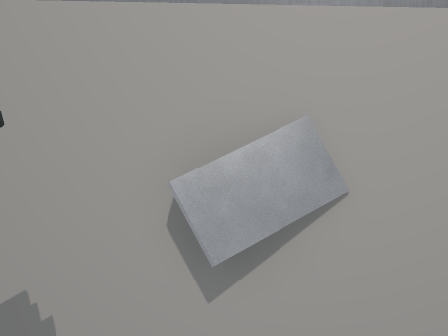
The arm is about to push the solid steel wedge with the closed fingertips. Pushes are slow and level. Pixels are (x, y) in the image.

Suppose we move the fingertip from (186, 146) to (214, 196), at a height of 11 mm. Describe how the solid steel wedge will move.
It slides, and turns counterclockwise by about 15° (seen from above).
